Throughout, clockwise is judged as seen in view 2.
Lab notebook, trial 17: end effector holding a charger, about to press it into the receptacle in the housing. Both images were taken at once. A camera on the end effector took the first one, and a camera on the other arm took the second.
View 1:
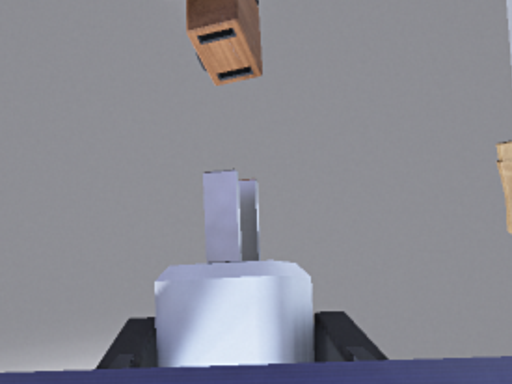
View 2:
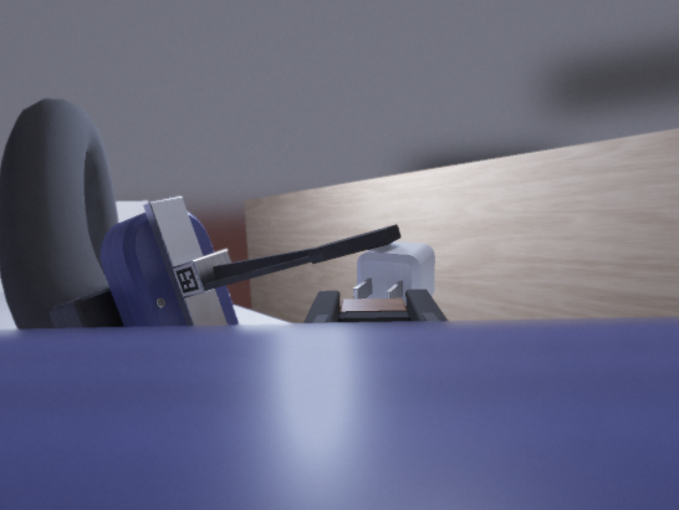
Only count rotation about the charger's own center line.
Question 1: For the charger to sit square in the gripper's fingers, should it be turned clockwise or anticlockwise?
anticlockwise

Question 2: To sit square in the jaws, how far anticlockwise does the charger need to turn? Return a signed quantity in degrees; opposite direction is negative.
18
